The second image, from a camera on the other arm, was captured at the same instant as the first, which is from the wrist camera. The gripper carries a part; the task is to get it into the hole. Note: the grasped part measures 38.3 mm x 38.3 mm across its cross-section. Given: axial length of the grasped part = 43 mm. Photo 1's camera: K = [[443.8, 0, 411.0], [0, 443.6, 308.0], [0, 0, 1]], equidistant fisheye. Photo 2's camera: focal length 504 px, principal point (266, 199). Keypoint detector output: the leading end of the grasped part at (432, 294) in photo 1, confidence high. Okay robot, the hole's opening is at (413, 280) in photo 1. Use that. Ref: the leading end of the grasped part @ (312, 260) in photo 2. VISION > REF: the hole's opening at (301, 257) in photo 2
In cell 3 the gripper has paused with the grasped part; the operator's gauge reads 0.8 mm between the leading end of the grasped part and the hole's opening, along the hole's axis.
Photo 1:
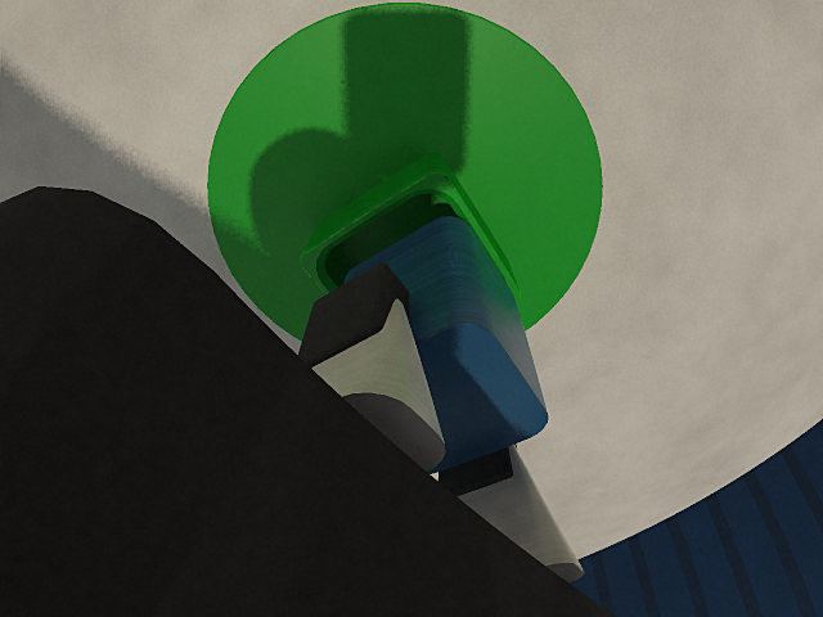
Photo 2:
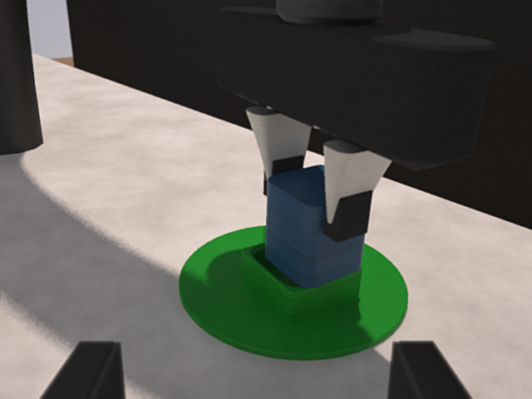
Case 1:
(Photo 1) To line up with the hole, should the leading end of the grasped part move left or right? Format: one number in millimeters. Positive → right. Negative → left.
-5
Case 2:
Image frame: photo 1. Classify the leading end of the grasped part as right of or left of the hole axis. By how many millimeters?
Right, 5 mm
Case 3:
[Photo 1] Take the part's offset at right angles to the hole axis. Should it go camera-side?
Yes.
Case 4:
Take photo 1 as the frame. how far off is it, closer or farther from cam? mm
farther, 4 mm
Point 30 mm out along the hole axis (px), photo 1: (413, 353)
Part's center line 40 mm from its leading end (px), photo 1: (438, 405)
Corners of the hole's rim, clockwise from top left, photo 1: (312, 263), (436, 186), (508, 297), (395, 355)
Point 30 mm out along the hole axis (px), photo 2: (305, 204)
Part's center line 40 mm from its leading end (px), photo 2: (318, 189)
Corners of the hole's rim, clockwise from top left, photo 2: (248, 250), (308, 232), (355, 265), (292, 287)
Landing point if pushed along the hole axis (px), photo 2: (312, 262)
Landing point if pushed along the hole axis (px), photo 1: (432, 292)
